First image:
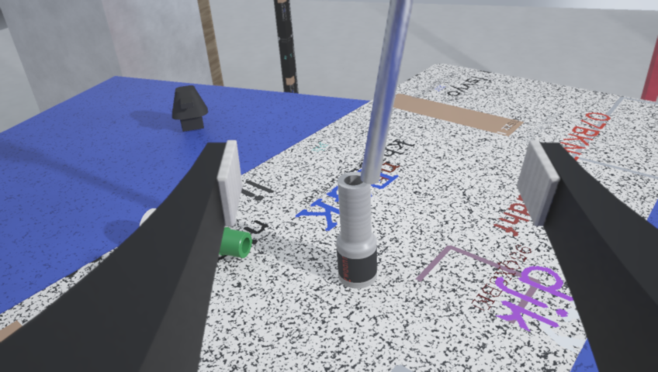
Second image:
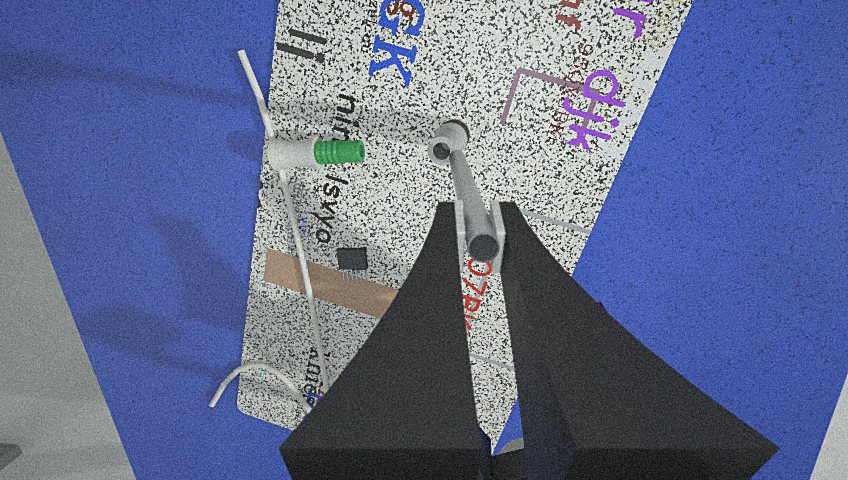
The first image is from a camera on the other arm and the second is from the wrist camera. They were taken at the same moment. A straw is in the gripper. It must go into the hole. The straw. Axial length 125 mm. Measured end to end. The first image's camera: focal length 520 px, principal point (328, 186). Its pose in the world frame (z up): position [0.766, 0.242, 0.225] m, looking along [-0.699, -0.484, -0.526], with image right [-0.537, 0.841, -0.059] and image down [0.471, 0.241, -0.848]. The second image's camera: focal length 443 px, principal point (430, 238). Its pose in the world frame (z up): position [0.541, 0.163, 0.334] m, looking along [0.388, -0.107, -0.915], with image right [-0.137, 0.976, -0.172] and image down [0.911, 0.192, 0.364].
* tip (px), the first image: (369, 178)
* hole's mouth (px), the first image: (353, 180)
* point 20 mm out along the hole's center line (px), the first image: (352, 141)
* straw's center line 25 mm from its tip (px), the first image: (378, 130)
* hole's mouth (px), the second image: (441, 151)
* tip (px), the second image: (456, 158)
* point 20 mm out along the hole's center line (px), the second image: (435, 158)
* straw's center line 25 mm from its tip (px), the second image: (459, 167)
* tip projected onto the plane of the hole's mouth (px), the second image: (457, 156)
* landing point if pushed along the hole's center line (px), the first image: (369, 186)
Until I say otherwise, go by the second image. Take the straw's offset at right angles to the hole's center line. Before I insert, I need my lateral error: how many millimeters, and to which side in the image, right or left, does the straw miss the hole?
8.9 mm, right
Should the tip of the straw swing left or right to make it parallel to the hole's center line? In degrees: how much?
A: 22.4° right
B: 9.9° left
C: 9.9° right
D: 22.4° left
C
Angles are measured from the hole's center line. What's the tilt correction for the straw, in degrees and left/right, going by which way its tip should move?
9.9° right
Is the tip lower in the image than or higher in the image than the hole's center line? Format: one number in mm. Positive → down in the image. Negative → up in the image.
2.6
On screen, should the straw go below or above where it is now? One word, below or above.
above
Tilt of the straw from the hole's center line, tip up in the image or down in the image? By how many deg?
down, 0.7°
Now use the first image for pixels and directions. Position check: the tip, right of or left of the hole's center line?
right
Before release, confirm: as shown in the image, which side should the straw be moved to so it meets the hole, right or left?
Left
